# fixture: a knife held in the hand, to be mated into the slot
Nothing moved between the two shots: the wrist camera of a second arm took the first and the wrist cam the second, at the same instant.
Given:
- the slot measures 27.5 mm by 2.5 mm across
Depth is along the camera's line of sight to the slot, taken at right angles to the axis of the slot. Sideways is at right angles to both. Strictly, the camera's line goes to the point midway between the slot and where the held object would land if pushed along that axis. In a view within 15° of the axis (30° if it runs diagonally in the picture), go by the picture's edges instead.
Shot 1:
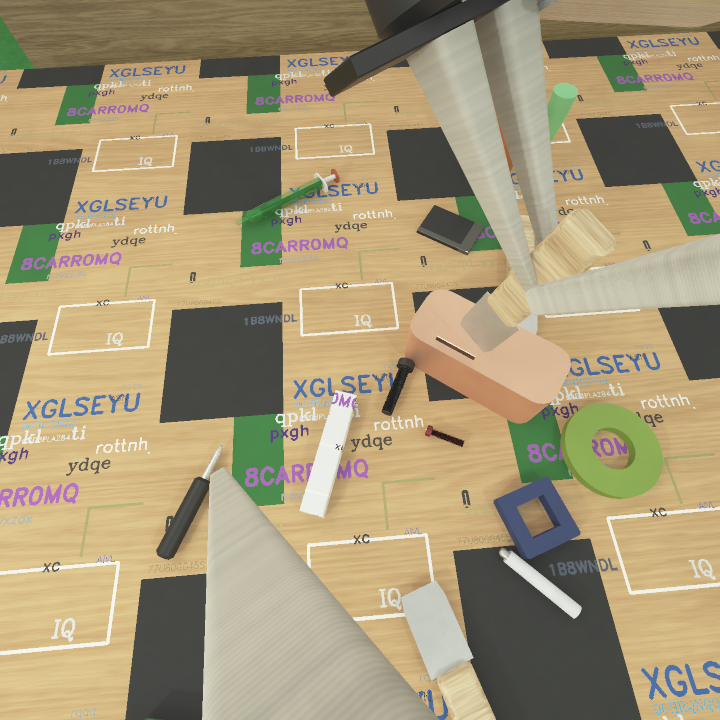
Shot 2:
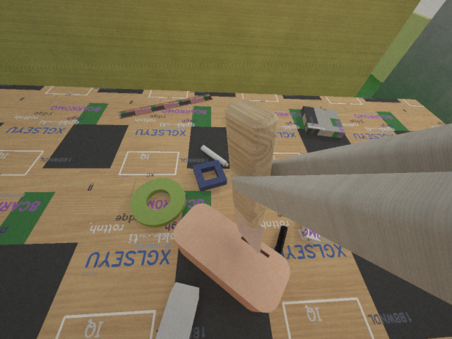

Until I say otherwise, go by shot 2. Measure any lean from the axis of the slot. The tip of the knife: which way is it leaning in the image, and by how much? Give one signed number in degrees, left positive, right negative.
-8°
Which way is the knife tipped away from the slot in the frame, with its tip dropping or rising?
dropping
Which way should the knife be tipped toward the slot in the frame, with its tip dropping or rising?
rising
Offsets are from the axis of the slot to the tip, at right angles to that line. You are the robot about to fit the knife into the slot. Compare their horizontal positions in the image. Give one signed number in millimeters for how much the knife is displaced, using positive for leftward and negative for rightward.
+8.1 mm
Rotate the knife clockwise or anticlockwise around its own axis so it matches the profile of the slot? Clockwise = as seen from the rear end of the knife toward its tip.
anticlockwise
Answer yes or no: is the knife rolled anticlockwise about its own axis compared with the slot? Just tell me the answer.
no
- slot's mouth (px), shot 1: [455, 347]
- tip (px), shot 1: [472, 338]
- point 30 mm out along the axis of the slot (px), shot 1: [465, 324]
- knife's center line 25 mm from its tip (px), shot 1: [489, 323]
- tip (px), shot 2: [248, 242]
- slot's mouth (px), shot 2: [254, 246]
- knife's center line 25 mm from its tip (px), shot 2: [248, 227]
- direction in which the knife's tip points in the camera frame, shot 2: [0.08, 0.70, 0.71]
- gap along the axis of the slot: 12.6 mm
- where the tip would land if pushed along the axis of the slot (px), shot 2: [245, 246]
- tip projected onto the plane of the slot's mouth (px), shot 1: [467, 347]
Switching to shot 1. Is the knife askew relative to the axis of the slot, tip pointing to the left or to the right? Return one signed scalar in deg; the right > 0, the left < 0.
-11
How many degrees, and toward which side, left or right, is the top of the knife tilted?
11 degrees, right
